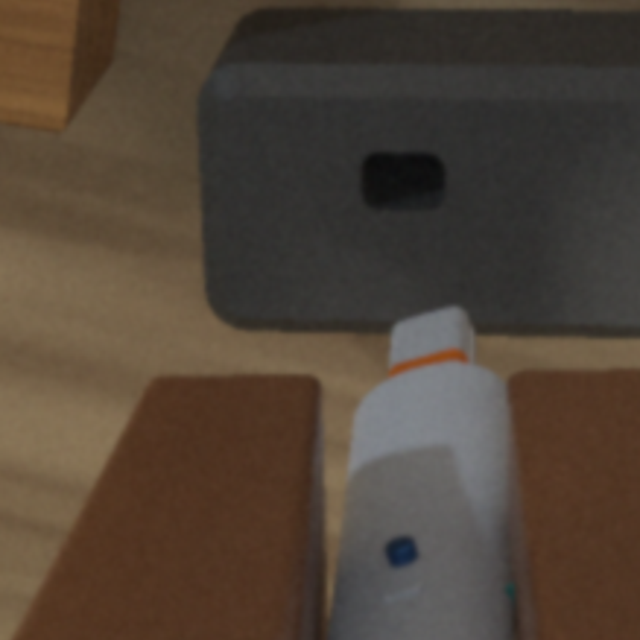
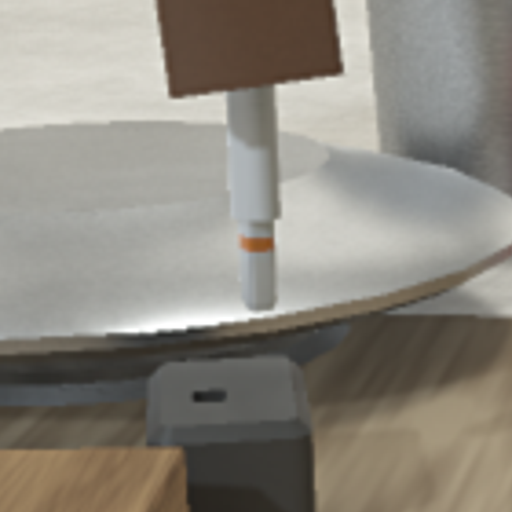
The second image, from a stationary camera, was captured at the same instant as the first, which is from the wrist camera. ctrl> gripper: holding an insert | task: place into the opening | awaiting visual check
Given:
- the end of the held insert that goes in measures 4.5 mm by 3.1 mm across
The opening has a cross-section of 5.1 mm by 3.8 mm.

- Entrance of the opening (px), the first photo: (403, 181)
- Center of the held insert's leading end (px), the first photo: (435, 331)
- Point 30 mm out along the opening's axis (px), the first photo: (351, 393)
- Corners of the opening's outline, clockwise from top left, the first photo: (360, 151), (444, 152), (445, 211), (361, 210)
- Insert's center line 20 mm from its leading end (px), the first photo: (426, 495)
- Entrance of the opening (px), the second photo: (209, 396)
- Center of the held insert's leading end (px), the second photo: (259, 309)
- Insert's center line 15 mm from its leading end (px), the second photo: (254, 174)
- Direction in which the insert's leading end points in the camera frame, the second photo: [0.03, 0.99, 0.12]
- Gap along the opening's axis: 9.0 mm
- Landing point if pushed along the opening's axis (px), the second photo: (262, 387)
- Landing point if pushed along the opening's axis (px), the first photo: (445, 272)
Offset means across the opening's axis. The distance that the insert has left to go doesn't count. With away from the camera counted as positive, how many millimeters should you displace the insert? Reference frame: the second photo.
-2.6 mm
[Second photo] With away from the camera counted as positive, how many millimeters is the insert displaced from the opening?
2.6 mm
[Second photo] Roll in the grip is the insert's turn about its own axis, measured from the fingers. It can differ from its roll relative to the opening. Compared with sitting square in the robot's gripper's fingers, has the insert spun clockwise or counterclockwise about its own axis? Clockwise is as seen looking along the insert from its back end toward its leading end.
Counterclockwise
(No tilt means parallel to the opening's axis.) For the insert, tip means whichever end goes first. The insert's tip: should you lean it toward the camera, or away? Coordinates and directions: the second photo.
away
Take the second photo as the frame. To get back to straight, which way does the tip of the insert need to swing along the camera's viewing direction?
Away from the camera
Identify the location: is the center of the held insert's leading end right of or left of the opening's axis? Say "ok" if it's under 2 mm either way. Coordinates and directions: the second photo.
Right
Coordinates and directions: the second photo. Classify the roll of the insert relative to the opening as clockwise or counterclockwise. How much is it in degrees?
16.8 degrees counterclockwise
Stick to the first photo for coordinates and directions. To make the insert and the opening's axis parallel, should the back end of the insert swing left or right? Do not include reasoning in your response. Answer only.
Left
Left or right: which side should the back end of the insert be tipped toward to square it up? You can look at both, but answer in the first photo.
Left
